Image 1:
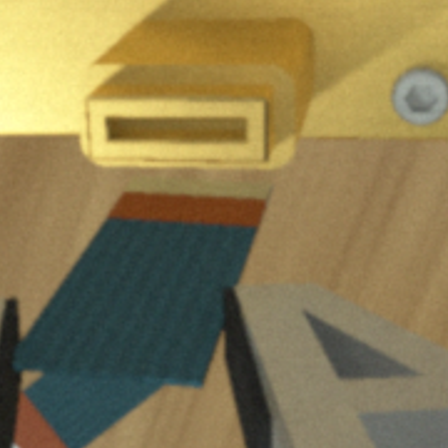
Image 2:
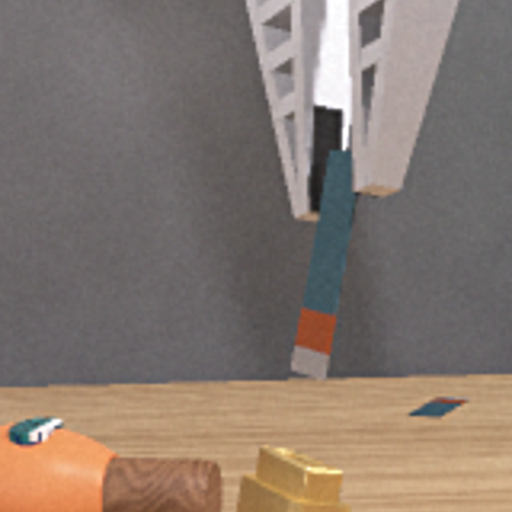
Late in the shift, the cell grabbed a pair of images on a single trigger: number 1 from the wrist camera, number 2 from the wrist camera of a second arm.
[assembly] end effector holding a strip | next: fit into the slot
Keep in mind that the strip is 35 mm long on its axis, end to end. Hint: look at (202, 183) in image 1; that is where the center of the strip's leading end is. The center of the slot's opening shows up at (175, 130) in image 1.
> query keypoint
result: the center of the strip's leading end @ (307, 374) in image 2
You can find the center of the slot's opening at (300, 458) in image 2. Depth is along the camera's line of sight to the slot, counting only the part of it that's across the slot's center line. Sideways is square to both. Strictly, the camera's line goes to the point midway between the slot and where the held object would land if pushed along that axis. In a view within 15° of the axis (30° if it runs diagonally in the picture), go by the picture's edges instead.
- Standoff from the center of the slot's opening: 1.3 cm
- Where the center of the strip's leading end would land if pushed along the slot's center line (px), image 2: (293, 453)
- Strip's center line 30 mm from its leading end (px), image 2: (341, 183)
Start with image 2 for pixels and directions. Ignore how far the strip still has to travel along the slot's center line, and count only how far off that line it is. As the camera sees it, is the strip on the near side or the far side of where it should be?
the far side
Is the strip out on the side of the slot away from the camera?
Yes
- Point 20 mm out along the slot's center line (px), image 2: (323, 331)
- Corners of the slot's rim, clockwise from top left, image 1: (107, 119), (244, 120), (244, 141), (108, 139)
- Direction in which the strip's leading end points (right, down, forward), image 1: [0.26, -0.29, 0.92]
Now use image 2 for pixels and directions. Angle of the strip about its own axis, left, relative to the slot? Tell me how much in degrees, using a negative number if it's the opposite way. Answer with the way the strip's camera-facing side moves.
2
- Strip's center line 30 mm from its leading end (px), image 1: (122, 336)
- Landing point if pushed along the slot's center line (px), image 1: (224, 141)
